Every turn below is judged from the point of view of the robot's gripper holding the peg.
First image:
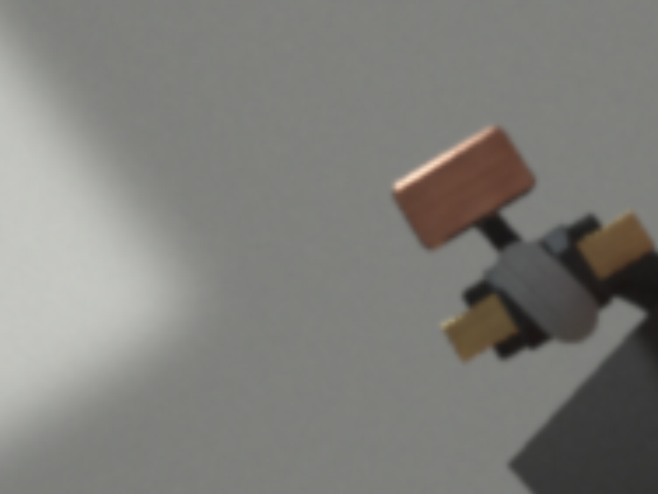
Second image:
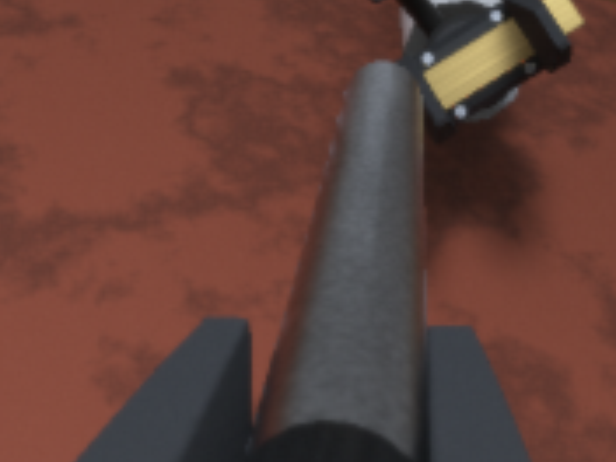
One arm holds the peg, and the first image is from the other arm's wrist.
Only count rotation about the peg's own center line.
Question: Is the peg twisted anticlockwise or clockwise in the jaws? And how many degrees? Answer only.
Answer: 14° clockwise
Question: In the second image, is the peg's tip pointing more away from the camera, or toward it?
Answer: Away
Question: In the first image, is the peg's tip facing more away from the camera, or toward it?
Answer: Toward
